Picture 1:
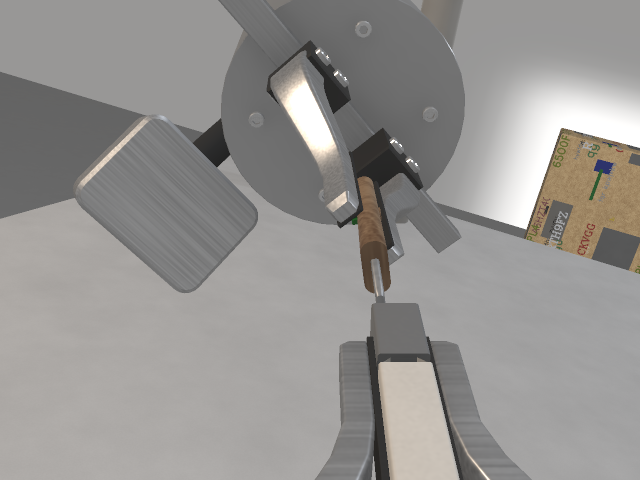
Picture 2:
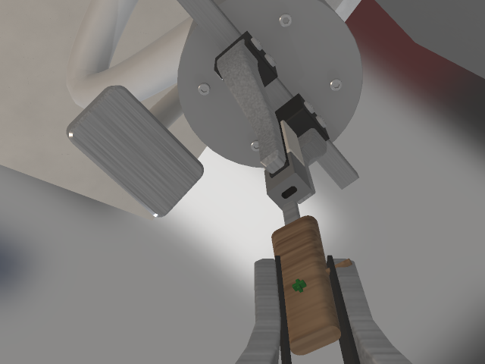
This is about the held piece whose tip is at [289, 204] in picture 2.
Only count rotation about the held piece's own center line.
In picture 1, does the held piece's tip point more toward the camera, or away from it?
Toward
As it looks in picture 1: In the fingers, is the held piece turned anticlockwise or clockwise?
Clockwise
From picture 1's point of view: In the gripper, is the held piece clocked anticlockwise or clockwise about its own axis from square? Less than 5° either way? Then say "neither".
Clockwise
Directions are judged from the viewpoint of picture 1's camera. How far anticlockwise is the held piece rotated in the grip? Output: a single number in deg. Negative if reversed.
-32
